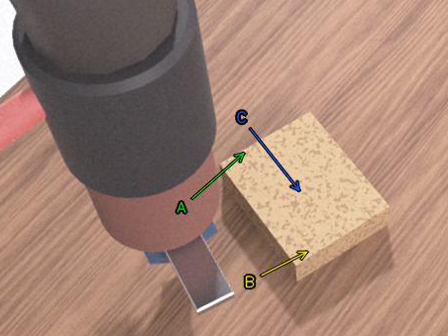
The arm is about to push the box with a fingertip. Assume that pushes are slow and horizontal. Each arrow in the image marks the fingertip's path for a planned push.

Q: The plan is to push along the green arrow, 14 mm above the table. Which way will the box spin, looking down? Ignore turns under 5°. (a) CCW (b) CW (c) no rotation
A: b
